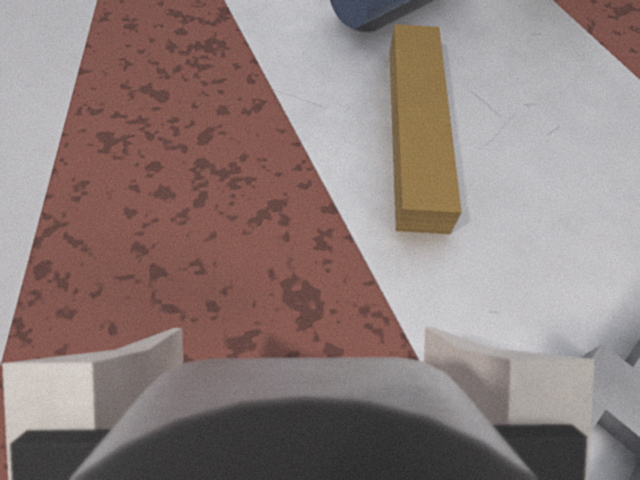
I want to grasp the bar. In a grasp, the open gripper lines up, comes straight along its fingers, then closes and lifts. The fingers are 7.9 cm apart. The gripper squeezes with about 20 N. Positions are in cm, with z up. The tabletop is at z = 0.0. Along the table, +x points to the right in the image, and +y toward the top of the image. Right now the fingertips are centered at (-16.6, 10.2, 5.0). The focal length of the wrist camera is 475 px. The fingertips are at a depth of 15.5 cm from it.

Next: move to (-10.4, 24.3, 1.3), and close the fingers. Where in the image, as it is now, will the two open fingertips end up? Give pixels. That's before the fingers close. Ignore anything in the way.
(349, 117) and (492, 118)

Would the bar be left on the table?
No.

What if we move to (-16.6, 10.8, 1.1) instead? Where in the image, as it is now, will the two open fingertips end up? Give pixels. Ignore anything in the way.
(206, 362) and (401, 361)

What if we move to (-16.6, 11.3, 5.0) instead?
(187, 314) and (420, 313)

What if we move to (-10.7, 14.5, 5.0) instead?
(358, 236) and (566, 236)
